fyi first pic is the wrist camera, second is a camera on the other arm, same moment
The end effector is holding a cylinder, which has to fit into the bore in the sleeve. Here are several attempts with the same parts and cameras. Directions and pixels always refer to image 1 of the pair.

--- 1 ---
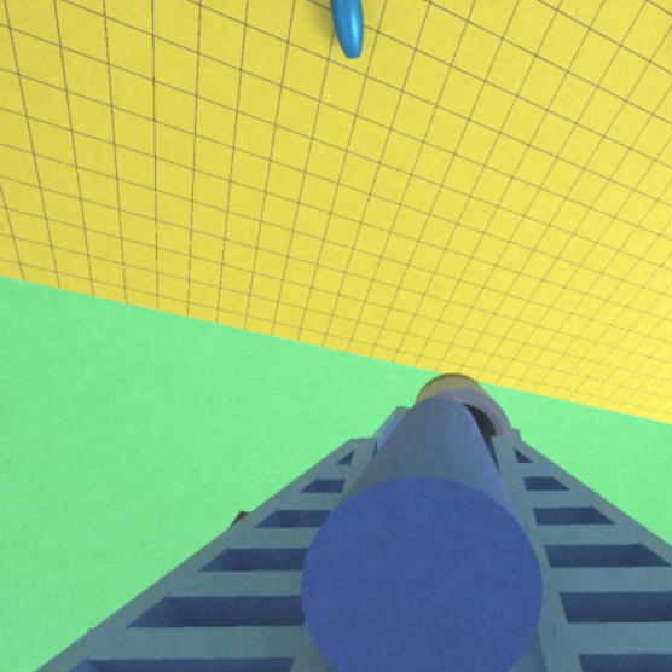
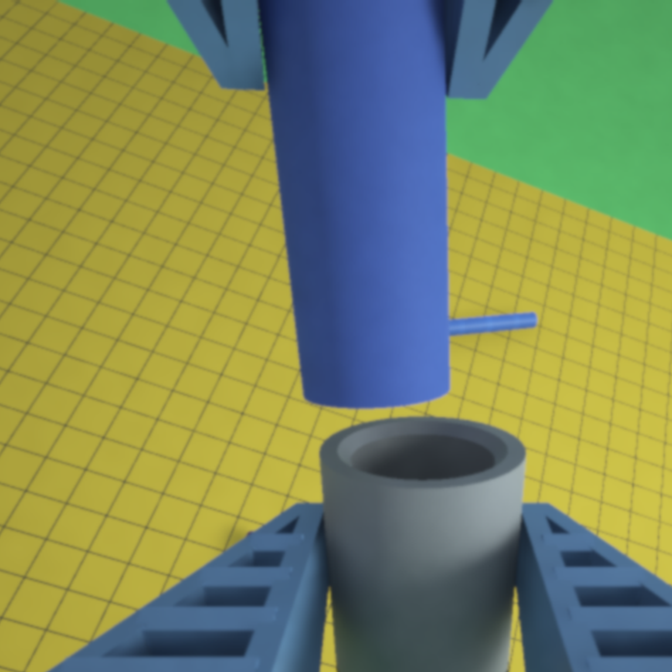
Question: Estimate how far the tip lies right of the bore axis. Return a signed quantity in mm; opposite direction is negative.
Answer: -6
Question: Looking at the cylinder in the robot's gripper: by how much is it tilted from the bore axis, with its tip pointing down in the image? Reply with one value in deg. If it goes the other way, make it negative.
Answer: 3

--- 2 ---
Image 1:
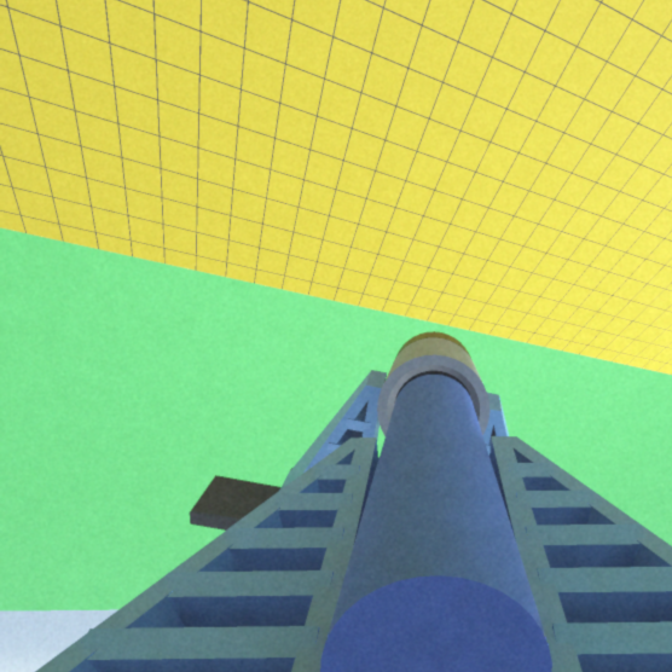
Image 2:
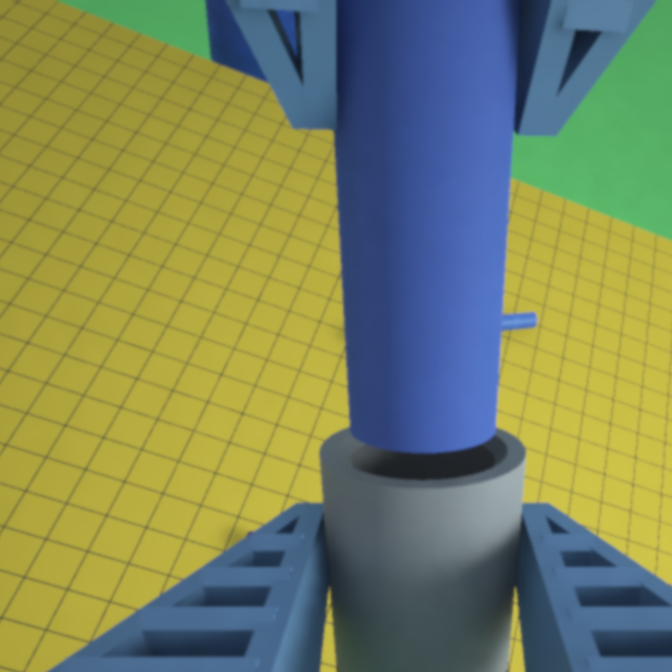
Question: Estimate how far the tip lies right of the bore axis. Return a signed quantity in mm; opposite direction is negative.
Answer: 0
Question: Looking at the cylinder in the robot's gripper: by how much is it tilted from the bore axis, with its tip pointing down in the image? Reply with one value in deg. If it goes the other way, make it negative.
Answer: 0

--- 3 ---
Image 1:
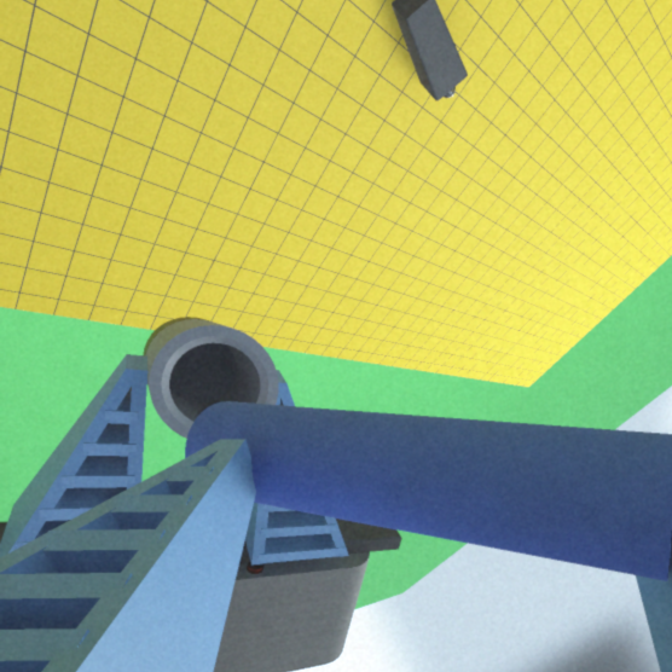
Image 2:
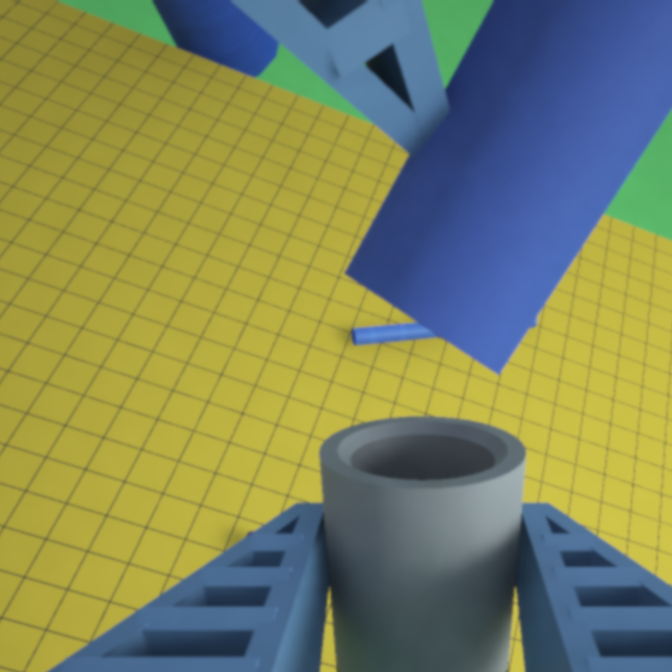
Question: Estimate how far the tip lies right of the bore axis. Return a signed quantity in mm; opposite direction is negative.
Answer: -2
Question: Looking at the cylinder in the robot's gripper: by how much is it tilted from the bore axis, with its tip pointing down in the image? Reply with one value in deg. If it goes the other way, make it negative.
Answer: 2
